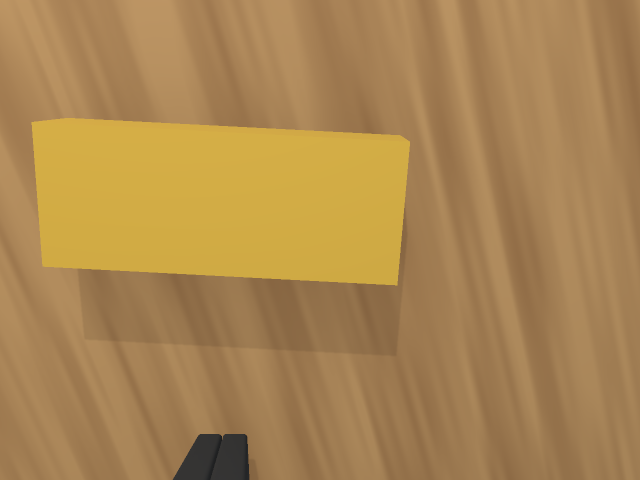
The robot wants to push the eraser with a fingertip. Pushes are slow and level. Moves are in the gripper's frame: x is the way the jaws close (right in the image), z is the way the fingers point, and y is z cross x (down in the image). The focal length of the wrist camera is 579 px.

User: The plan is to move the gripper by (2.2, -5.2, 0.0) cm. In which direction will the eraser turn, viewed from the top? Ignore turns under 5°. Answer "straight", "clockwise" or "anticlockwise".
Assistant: anticlockwise
